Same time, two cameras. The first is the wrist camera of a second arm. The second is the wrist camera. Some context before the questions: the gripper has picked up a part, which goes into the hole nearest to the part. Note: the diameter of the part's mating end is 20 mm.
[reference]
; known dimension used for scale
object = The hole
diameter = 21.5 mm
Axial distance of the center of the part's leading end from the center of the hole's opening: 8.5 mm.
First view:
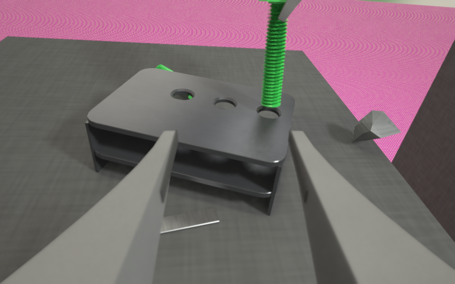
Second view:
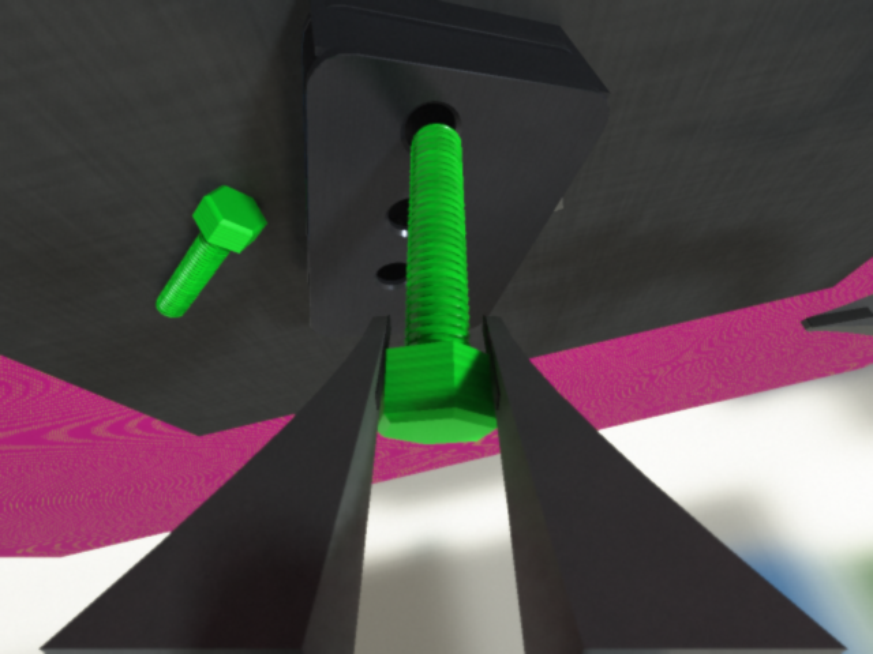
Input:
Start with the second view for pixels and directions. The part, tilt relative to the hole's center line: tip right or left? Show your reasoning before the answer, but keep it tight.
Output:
Tip at (436, 144)
50 mm back along its center line: (436, 246)
If it were straight, that would be at (466, 238)
The difference has a component of 31.4 px left
At about 3.0 px/mm, that's 31.4 / 3.0 = 10.5 mm
Its rear end leans asin(10.5 / 50) = 12° that way, so its tip points right
Final answer: Right
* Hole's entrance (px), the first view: (269, 111)
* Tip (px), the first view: (270, 104)
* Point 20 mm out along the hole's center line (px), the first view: (272, 94)
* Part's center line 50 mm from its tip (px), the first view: (274, 52)
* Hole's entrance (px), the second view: (431, 132)
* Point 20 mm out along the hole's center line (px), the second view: (441, 164)
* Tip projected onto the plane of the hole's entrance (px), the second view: (431, 131)
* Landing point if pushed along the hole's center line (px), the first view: (269, 111)
